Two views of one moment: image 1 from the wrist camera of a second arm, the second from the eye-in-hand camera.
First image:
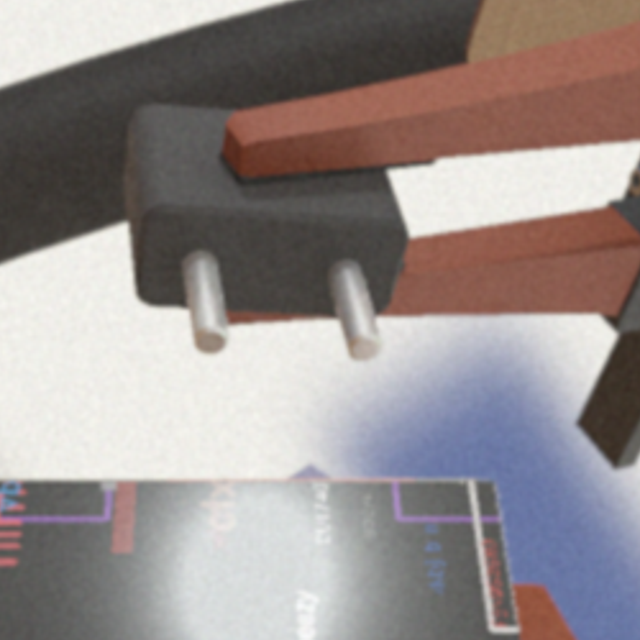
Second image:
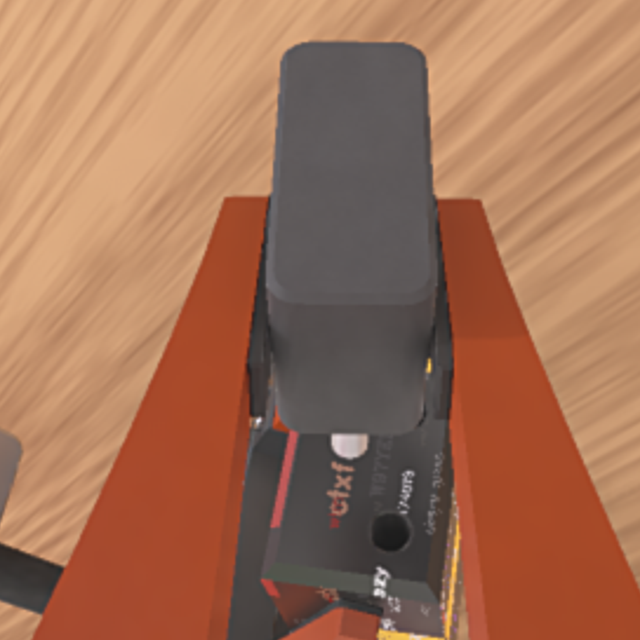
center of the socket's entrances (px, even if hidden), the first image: [297, 571]
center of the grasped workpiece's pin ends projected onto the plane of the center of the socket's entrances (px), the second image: [370, 464]
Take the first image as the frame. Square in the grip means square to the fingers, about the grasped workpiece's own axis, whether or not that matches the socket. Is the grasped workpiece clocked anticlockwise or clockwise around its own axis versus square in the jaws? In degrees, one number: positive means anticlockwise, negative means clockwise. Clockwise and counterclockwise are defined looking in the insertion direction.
0
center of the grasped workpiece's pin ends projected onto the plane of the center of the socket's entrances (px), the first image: [296, 547]
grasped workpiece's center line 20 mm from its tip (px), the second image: [351, 283]
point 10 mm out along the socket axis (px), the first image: [294, 499]
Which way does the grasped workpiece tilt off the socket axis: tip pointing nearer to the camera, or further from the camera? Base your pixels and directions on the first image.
nearer
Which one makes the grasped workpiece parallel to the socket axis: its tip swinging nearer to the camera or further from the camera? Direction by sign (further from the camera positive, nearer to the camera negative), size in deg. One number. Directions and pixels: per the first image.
5
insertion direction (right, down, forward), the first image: [0.00, 0.82, -0.57]
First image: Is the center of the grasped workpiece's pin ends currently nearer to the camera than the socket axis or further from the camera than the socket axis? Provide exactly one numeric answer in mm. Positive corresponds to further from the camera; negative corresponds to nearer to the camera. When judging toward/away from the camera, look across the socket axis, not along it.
-4.3
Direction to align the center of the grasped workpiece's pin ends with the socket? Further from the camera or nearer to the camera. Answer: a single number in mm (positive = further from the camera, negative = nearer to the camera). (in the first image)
4.3
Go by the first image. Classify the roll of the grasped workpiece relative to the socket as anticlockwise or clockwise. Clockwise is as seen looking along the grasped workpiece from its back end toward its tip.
anticlockwise
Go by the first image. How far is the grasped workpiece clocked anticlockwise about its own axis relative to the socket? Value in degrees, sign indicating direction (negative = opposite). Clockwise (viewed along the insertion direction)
9
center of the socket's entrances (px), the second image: [399, 469]
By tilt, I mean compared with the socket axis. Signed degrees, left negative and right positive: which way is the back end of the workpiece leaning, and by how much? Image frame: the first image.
-7°
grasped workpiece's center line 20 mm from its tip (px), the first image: [268, 249]
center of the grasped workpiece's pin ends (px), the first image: [289, 346]
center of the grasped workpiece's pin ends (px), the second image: [350, 376]
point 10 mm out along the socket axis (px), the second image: [394, 443]
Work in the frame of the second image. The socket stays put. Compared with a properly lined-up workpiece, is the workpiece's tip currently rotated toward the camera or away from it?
The tip is rotated 5° toward the camera.
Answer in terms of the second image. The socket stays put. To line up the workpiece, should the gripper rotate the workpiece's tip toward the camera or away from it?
Rotate the tip 5° away from the camera.
